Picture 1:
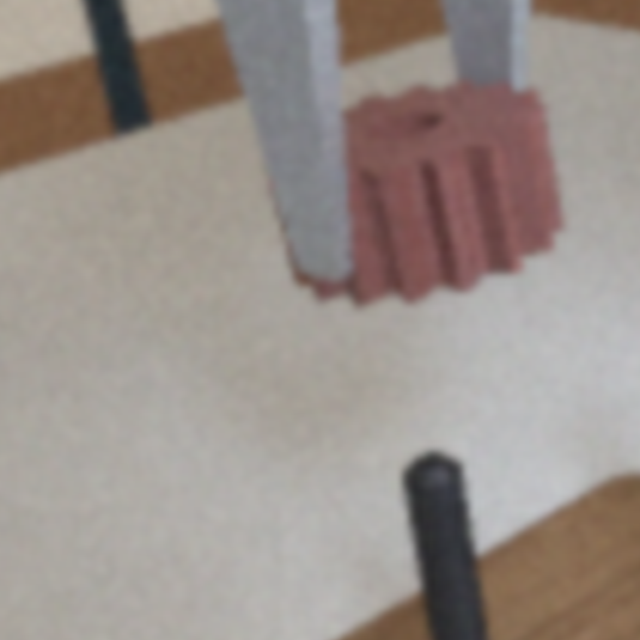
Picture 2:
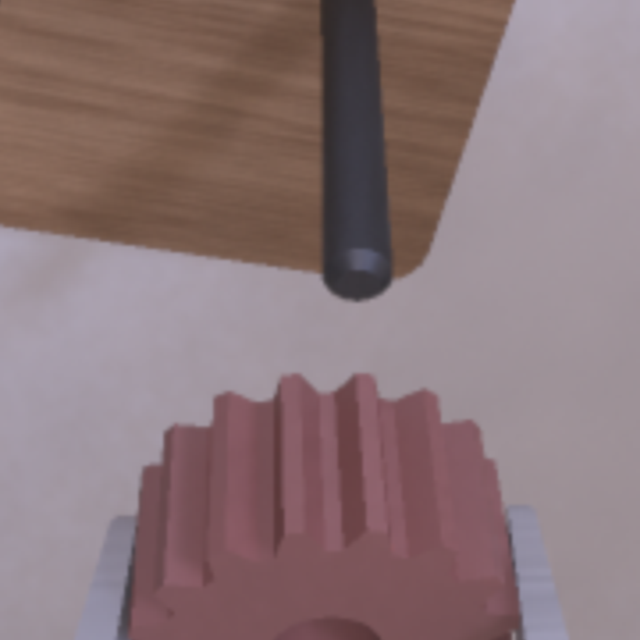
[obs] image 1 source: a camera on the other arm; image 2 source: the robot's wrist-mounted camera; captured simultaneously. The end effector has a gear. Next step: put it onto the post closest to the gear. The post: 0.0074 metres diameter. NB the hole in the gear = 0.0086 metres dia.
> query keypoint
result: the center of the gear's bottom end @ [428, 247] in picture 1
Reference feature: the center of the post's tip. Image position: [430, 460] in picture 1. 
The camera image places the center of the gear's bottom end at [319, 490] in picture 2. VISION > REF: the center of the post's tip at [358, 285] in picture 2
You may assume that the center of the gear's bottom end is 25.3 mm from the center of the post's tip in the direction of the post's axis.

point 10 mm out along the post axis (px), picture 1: [417, 384]
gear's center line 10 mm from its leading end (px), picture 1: [410, 161]
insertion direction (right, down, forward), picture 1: [0.12, 0.87, 0.48]
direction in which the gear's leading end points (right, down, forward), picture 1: [0.17, 0.86, 0.48]
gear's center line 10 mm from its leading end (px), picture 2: [324, 600]
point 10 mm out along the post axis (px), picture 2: [361, 361]
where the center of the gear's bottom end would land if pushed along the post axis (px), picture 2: [318, 276]
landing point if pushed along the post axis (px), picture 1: [459, 447]
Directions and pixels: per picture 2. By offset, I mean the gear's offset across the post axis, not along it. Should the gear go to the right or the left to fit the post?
It should go to the right.
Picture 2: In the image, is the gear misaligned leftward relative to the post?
Yes
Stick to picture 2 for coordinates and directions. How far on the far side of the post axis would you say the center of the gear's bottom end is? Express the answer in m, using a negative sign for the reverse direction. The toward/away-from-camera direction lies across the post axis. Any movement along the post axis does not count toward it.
-0.0014
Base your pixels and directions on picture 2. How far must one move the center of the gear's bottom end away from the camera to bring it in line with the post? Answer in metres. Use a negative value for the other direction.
+0.0014
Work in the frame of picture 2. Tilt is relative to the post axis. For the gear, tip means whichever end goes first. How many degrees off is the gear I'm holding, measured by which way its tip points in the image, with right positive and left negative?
-2°
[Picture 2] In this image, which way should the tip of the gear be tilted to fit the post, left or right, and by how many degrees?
Right, 2 degrees
